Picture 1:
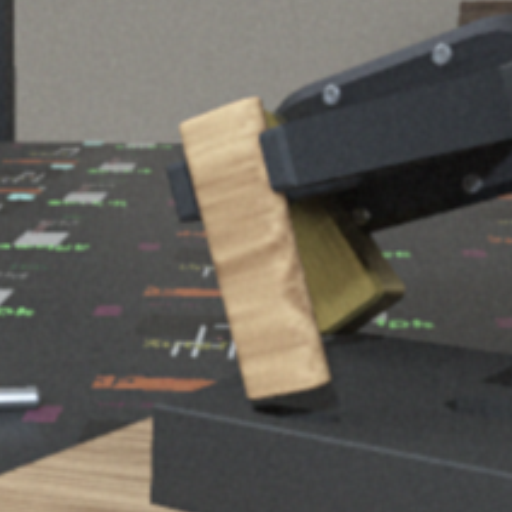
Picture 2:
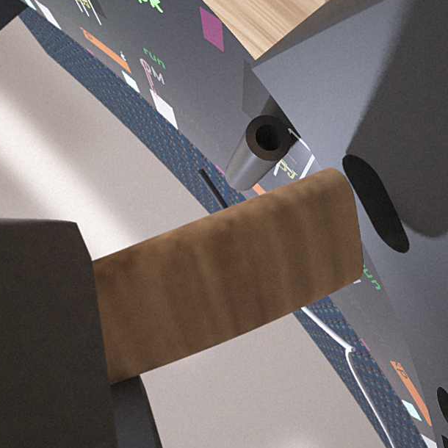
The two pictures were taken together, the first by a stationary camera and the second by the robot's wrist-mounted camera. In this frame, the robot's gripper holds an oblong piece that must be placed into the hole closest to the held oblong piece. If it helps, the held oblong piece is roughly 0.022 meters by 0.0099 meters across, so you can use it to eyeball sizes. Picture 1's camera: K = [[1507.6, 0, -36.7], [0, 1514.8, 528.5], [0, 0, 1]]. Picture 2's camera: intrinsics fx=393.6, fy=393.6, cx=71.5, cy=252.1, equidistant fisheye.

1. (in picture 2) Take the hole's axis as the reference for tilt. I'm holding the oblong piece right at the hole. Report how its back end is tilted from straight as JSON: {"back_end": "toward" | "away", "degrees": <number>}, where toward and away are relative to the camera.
{"back_end": "toward", "degrees": 10}

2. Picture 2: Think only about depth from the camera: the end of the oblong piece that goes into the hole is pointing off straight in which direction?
Away from the camera

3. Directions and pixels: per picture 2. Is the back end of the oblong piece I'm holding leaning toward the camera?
Yes.

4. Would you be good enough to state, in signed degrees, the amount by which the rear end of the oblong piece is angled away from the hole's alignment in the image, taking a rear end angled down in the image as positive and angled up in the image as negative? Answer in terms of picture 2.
-17°

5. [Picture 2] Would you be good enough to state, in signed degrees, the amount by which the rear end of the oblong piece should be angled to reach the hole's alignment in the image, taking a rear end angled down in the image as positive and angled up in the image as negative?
+17°

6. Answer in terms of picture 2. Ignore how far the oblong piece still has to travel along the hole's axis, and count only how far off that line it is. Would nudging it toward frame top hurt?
Yes

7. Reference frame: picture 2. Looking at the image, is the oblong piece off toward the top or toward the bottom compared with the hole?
It's off toward the top of the image.

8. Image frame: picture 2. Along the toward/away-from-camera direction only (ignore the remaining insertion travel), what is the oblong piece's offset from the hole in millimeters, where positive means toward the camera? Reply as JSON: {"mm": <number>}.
{"mm": -3}

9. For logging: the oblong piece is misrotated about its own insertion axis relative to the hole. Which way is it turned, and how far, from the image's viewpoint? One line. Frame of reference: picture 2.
clockwise 4 degrees

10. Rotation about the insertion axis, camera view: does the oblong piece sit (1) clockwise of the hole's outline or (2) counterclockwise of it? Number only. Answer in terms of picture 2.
1

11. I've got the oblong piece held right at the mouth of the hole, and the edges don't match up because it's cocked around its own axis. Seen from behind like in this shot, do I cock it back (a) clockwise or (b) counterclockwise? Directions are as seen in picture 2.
b
